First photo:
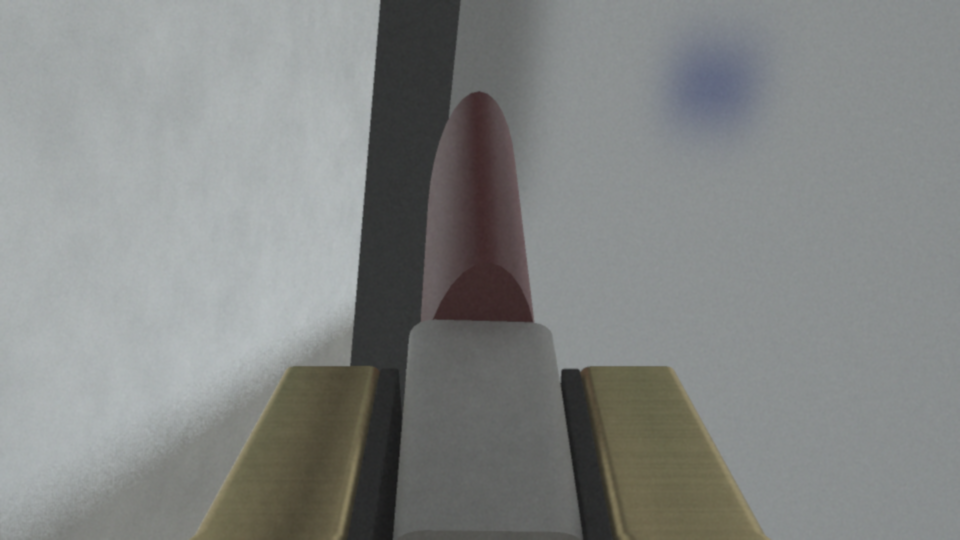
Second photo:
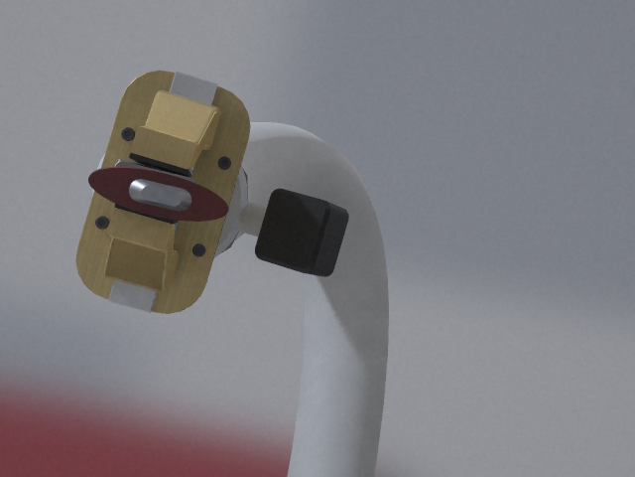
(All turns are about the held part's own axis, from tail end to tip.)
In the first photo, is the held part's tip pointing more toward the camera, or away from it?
Away

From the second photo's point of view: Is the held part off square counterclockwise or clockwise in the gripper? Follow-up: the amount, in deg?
Counterclockwise, 3°
